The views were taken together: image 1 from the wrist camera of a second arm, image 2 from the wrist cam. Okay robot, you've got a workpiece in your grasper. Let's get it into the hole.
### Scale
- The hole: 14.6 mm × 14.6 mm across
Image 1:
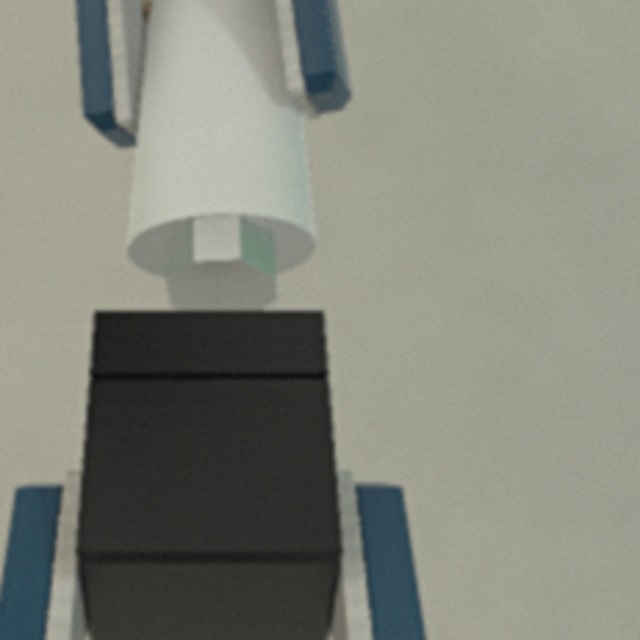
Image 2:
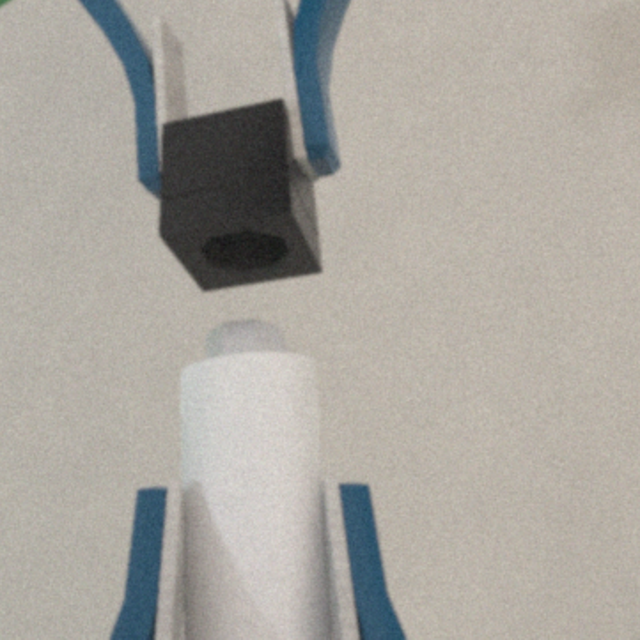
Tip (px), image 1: (221, 291)
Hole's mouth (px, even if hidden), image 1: (209, 372)
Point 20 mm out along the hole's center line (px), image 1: (209, 215)
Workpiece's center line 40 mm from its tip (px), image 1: (219, 39)
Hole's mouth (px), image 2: (244, 255)
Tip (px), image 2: (246, 335)
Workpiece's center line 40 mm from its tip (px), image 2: (256, 611)
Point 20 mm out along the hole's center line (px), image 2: (248, 368)
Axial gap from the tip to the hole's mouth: 13 mm
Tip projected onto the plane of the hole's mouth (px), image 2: (243, 267)
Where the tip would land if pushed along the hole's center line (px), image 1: (222, 394)
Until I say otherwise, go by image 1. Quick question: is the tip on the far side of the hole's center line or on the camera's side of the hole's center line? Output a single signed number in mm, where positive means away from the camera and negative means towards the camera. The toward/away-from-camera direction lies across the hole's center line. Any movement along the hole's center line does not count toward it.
4
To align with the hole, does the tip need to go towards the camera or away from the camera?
Towards
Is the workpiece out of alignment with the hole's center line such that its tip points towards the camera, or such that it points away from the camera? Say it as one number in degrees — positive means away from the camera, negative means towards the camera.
0
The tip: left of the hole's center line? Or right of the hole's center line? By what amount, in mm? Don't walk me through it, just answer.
Right, 1 mm
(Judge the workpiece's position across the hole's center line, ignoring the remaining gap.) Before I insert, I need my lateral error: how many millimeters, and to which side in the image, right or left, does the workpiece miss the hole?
1 mm, right
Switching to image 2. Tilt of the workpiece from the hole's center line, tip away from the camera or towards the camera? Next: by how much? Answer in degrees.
0°
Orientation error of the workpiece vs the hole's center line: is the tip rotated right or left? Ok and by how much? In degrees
0°
